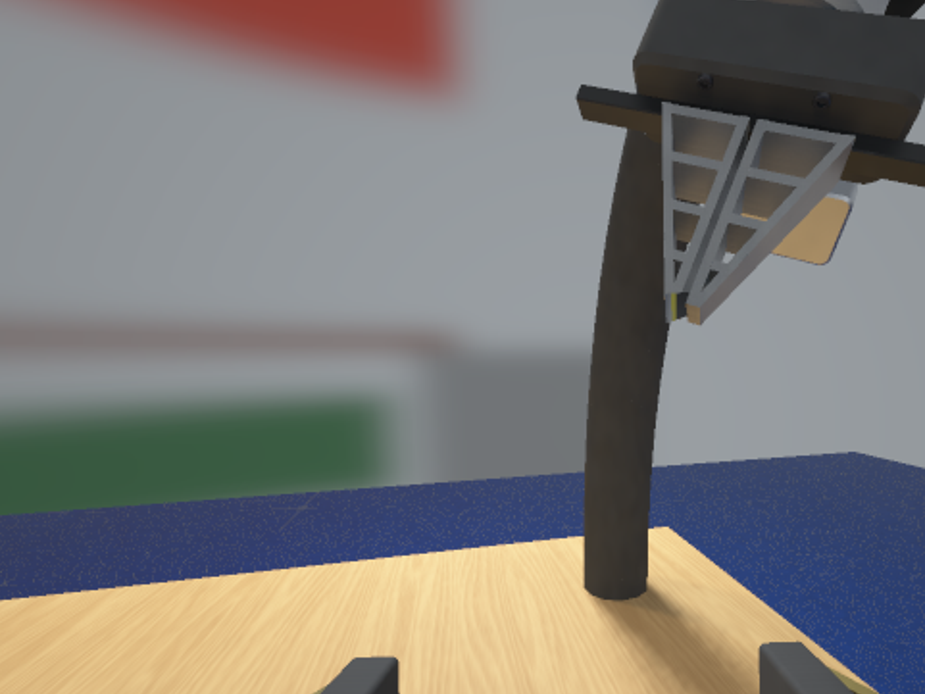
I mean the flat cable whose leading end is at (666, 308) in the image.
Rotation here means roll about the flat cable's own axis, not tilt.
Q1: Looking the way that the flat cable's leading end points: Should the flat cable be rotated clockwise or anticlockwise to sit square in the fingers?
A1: Anticlockwise
